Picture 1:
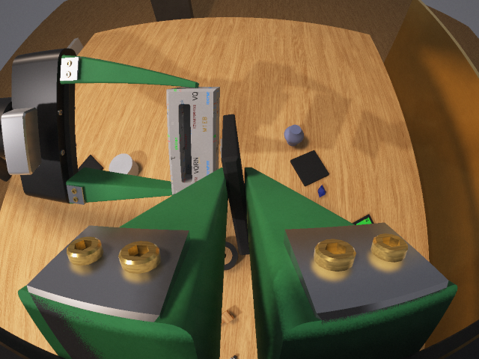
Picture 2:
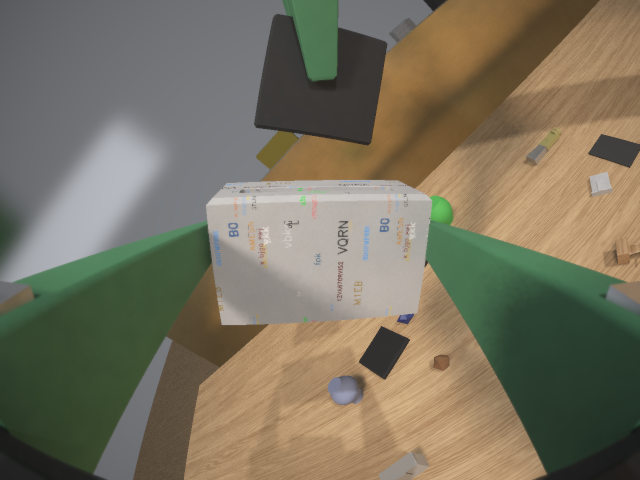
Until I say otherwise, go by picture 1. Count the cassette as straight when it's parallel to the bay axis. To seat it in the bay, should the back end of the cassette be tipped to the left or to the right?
left
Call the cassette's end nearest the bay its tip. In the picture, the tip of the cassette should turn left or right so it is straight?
right
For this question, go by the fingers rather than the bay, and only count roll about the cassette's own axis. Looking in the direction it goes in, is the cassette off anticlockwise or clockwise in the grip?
anticlockwise
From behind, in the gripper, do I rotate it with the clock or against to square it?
with
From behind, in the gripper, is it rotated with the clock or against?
against
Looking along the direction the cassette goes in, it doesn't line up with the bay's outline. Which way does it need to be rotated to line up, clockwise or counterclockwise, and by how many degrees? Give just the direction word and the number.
clockwise 9
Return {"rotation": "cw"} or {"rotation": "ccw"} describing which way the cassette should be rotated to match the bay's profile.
{"rotation": "cw"}
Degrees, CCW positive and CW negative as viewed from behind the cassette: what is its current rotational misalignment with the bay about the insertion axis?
9°
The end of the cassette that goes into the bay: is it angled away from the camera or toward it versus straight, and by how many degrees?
Toward the camera, 8°
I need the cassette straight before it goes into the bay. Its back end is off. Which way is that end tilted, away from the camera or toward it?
Away from the camera.
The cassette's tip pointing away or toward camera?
toward
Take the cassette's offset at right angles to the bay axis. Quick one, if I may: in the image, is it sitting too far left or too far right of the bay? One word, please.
right
